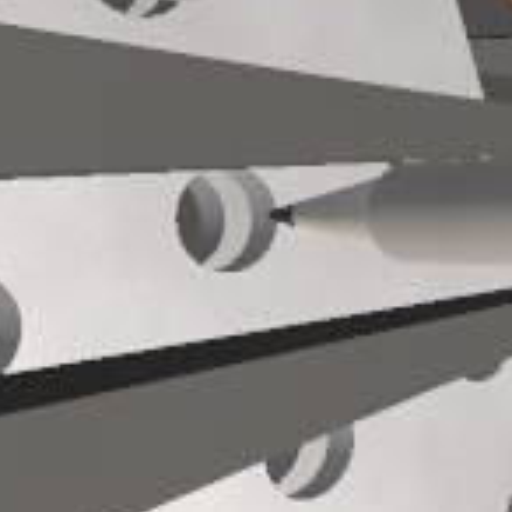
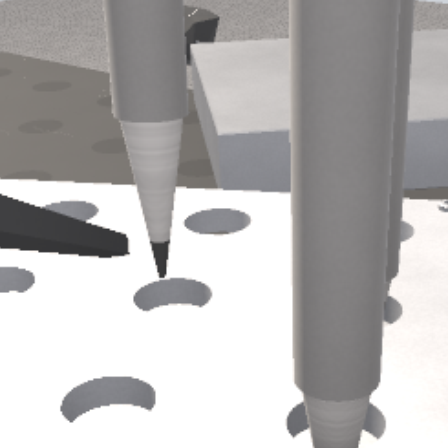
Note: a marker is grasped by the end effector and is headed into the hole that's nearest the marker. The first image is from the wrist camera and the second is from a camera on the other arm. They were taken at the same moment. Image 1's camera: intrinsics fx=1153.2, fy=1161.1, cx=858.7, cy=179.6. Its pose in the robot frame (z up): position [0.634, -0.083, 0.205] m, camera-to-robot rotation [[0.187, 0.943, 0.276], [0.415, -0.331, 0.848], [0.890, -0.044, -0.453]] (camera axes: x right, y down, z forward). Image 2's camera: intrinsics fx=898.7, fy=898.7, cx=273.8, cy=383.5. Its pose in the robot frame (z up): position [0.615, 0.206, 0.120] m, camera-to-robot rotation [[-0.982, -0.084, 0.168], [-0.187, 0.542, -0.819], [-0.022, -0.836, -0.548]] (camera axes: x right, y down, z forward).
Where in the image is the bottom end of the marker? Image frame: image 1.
(271, 215)
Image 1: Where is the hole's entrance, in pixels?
(228, 218)
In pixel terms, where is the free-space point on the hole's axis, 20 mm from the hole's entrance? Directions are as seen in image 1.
(310, 214)
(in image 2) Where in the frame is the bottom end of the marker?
(162, 276)
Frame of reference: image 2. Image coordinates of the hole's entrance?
(172, 295)
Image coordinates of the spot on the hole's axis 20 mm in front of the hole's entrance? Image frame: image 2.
(164, 212)
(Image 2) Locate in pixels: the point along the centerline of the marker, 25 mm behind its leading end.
(154, 163)
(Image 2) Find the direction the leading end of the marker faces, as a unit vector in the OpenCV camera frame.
[0.00, 0.87, 0.49]
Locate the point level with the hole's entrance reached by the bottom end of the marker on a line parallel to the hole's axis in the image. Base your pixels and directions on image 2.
(164, 302)
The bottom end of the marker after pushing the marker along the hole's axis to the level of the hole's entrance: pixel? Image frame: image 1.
(247, 216)
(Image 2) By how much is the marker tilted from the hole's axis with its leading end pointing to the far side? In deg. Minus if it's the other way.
-4
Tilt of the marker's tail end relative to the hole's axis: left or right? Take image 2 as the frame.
right
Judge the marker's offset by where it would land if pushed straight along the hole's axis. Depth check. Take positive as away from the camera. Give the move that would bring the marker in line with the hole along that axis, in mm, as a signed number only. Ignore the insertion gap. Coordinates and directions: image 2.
+2.7
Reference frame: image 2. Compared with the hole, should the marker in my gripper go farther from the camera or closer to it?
It should go farther from the camera.
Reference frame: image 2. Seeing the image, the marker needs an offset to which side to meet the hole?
The right
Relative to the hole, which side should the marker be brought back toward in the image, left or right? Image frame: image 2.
Right
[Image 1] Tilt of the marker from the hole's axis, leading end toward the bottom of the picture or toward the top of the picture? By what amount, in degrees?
1 degree up
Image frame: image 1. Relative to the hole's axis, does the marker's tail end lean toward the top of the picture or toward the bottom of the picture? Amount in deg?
1 degree down
